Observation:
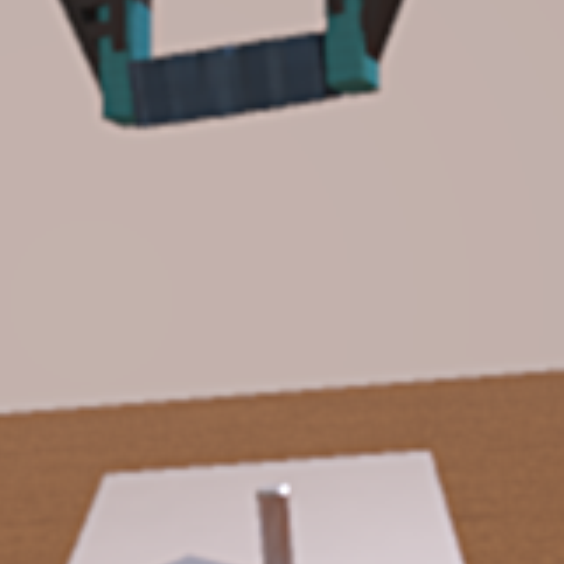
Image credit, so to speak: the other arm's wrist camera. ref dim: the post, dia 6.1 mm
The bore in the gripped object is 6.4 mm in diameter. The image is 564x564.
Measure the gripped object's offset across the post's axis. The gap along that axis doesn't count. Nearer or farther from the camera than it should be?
nearer
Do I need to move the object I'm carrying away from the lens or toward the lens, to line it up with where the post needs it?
I need to move it away from the lens.
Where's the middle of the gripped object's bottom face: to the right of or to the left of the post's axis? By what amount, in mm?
Right, 0.5 mm
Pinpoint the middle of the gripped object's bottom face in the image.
(239, 113)
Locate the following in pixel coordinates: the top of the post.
(271, 487)
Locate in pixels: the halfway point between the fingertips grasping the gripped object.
(237, 106)
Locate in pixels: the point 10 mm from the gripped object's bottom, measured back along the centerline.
(231, 56)
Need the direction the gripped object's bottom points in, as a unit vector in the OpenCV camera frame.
[0.15, 0.98, 0.12]
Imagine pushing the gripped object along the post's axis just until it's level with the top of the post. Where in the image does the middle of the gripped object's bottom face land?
(275, 501)
